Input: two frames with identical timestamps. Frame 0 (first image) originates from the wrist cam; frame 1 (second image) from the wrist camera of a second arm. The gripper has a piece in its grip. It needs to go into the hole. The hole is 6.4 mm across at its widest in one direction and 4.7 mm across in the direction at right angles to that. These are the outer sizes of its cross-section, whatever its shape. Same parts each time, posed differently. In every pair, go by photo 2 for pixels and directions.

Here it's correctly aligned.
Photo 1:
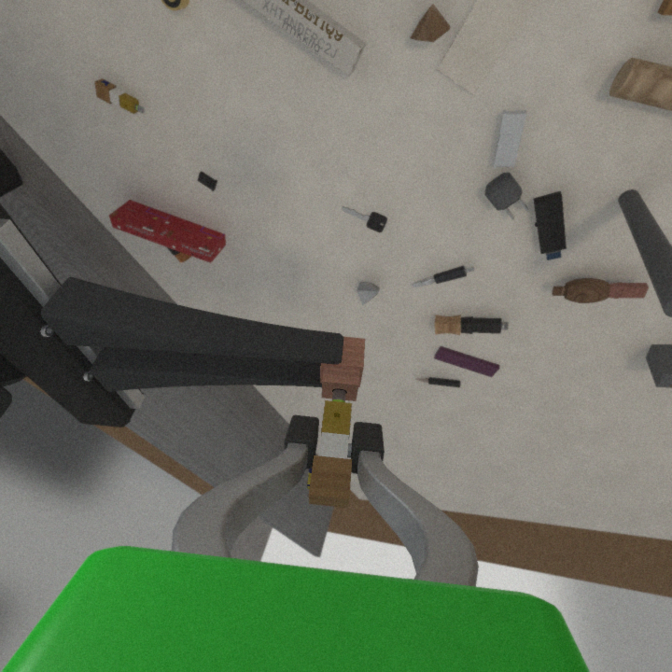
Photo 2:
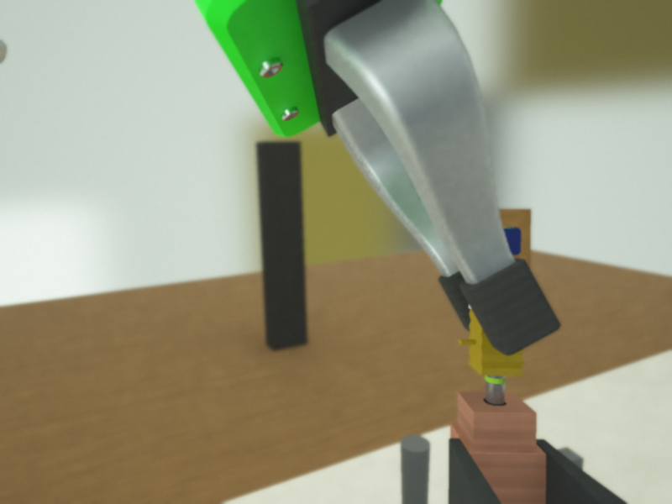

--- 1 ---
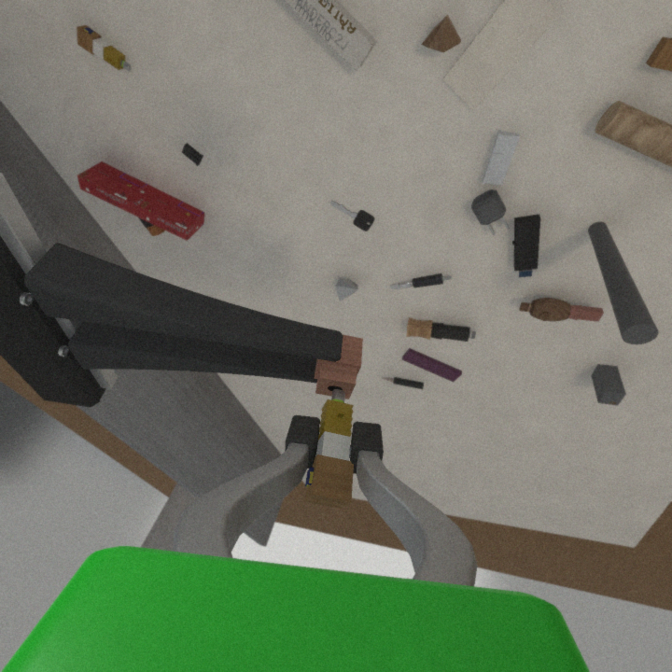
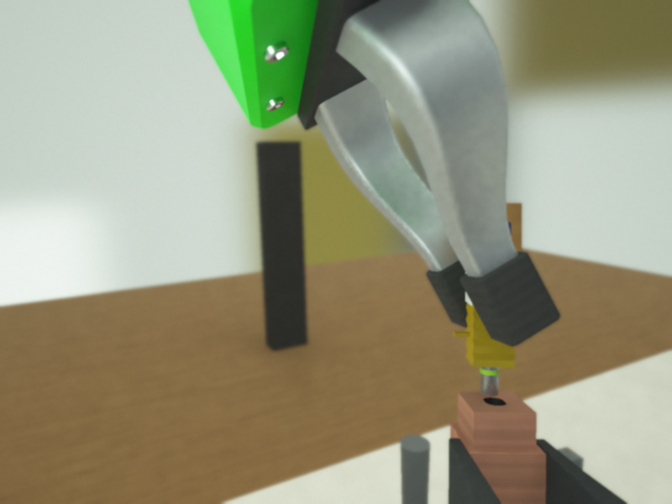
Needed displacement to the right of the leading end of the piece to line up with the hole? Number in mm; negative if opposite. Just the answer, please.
+1.3

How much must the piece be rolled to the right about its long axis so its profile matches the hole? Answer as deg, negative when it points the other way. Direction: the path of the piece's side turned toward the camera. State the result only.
+6

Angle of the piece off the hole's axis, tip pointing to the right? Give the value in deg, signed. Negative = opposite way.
0

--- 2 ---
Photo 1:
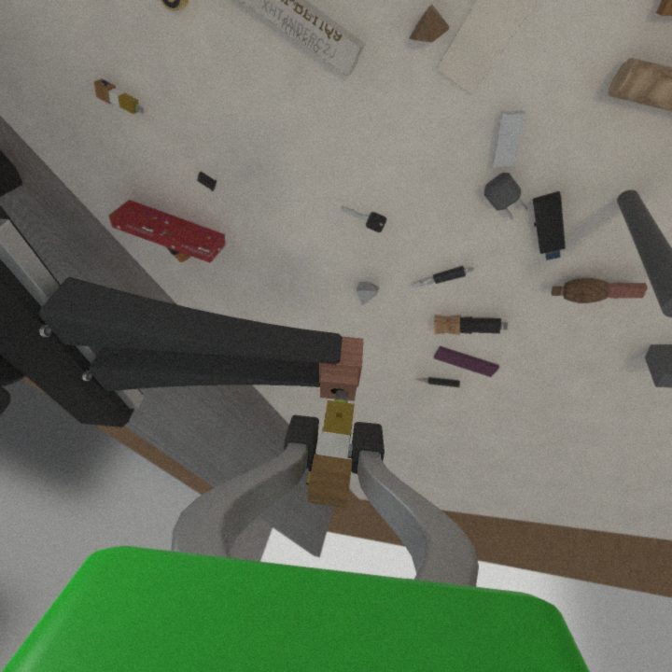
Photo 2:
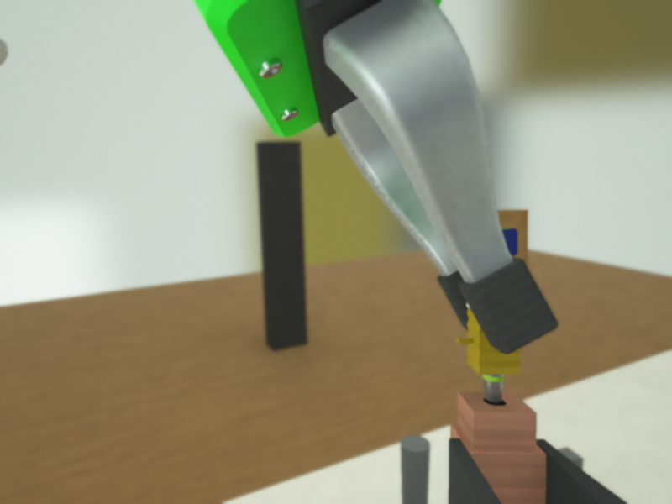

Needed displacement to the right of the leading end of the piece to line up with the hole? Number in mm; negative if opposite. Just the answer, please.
+0.5

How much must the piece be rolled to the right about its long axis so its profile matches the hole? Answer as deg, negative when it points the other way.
0

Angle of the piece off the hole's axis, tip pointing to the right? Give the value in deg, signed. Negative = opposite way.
0
